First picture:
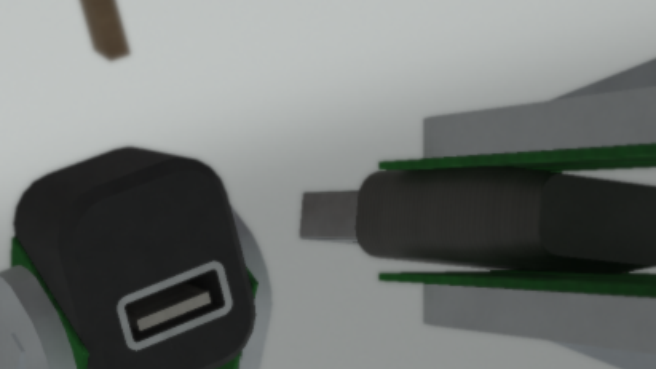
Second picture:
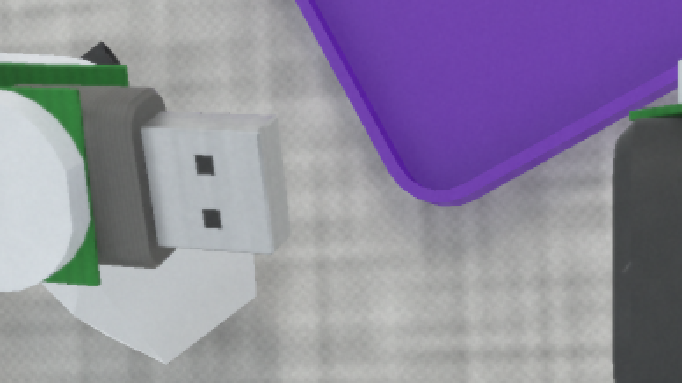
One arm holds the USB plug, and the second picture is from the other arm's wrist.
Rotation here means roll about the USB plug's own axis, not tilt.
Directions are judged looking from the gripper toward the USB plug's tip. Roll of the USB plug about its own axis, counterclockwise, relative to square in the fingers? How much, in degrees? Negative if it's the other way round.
-6
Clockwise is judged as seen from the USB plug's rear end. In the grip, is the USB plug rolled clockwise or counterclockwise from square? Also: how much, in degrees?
Clockwise, 6 degrees
